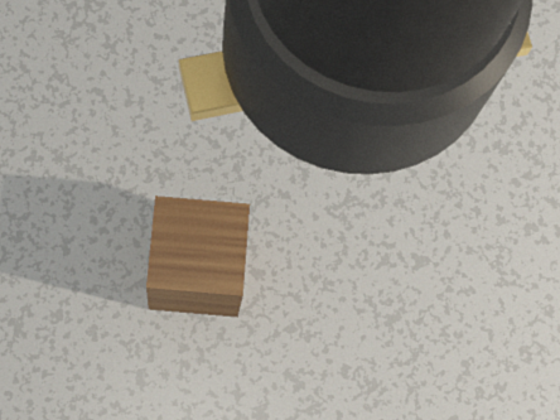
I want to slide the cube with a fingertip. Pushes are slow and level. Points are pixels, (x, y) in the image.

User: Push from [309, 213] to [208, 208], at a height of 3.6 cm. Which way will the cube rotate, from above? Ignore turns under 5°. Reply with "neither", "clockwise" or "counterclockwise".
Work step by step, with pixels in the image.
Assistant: In the image, it goes mostly left.
The center of mass is at [197, 258]. Projected to the push's height, it's at [198, 250].
The push's line passes above the center of mass.
Pushing left, above the center of mass, turns it counterclockwise.
Answer: counterclockwise
